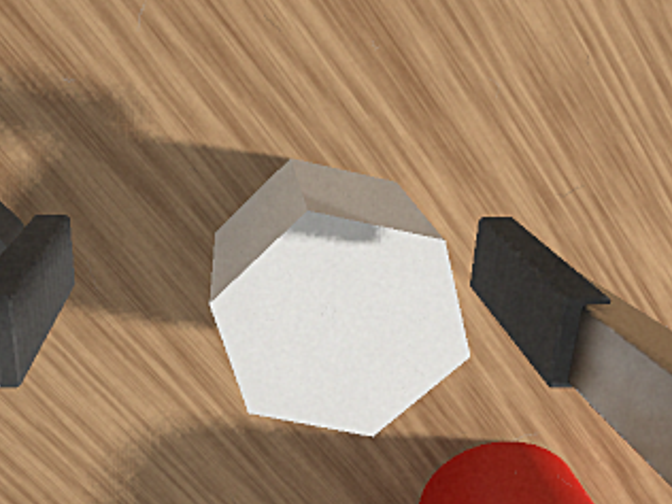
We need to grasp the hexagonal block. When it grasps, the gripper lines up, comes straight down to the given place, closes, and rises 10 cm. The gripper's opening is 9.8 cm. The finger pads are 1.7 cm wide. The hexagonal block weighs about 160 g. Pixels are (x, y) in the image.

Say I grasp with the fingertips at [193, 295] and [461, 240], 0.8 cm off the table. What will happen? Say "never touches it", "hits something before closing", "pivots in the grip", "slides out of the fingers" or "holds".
holds
